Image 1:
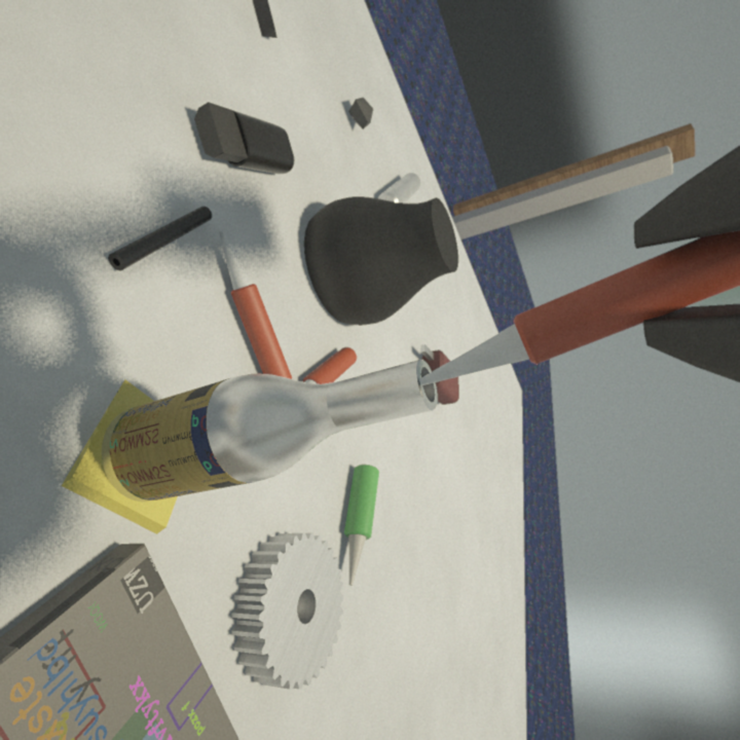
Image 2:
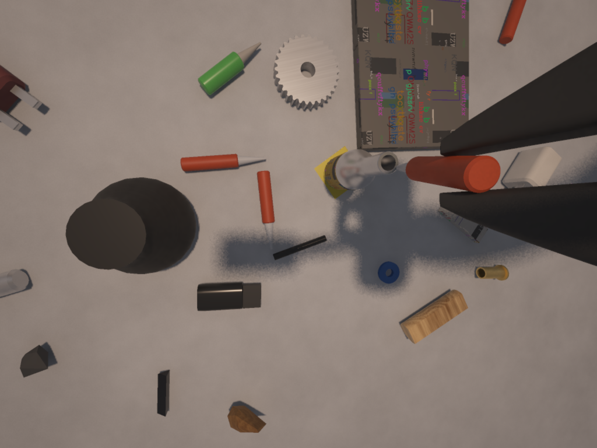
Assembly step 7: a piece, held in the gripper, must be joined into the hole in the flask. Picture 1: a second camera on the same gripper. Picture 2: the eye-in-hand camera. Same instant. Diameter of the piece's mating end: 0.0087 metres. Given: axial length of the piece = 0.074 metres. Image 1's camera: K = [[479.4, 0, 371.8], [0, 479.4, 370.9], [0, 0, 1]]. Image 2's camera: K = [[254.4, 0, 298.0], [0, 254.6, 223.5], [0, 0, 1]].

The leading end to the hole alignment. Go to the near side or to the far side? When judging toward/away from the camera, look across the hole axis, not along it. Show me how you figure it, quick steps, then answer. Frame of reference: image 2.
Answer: Image 2: leading end at [397, 166], hole at [388, 162]
Image 1: leading end at [421, 382], hole at [428, 384]
Let g be the gap along the axis, d the offset away from image 2's camera, and s the offset downward in image 2
s ≈ 3.4 mm
In image 2 it looks 4.8 mm out along the axis: 0.45 g + 0.89 d - 0.02 s = 4.8
In image 1 it looks -1.6 mm out along the axis: 0.95 g - 0.27 d - 0.12 s = -1.6
Solving: g = 0.3 mm, d = 5.3 mm
Answer: near side

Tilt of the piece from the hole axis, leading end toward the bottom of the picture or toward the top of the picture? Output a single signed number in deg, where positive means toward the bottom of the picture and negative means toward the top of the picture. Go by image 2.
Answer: -5

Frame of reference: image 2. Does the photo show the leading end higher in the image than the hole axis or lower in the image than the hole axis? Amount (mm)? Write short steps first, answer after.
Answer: Leading end at [397, 166], hole at [388, 162]
Gap along the axis ≈ 0.3 mm
Pushed straight in, it lands at [397, 167]
Its miss has a component of 5.7 px toward the bottom of the picture
Scale that way ≈ 1.68 px/mm
Offset = 5.7 / 1.68 = 3.4 mm
Answer: lower, 3.4 mm

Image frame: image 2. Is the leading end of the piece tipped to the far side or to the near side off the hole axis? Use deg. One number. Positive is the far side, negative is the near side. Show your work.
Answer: If it were straight, the piece would be seen about 28° from end-on
It's seen about 21° from end-on
Its rear end leans 28 - 21 = 7° to the near side, so its leading end points to the far side
Answer: +7
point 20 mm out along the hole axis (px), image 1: [505, 365]
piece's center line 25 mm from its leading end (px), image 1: [520, 342]
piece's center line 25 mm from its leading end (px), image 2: [416, 168]
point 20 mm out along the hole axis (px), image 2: [406, 159]
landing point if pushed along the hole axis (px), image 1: [419, 382]
